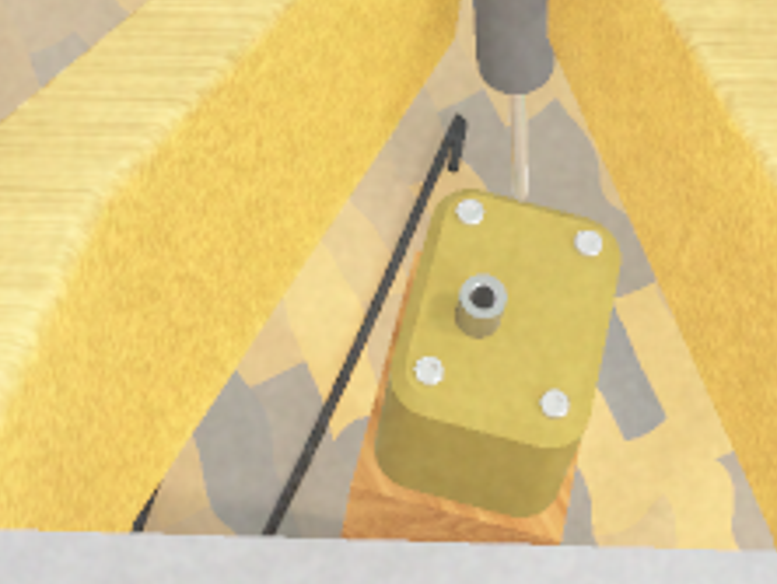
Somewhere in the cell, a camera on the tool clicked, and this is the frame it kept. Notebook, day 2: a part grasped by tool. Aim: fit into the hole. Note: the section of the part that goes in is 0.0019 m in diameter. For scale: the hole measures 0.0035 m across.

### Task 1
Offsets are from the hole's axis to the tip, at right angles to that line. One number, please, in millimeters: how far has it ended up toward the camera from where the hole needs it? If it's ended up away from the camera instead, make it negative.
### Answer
+2.4 mm
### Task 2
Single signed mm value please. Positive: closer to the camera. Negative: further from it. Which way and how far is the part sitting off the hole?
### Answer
2.4
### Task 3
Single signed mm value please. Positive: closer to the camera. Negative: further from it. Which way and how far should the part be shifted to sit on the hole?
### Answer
-2.4
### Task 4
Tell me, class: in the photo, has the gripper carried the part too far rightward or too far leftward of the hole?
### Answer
It has carried it too far rightward.
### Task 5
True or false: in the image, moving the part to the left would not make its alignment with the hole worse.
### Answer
True
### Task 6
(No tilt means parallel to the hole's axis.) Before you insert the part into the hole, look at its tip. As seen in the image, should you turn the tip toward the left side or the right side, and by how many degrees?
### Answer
The left side, 9 degrees
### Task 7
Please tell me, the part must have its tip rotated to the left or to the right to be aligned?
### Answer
To the left.
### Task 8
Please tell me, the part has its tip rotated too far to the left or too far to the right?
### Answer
Too far to the right.
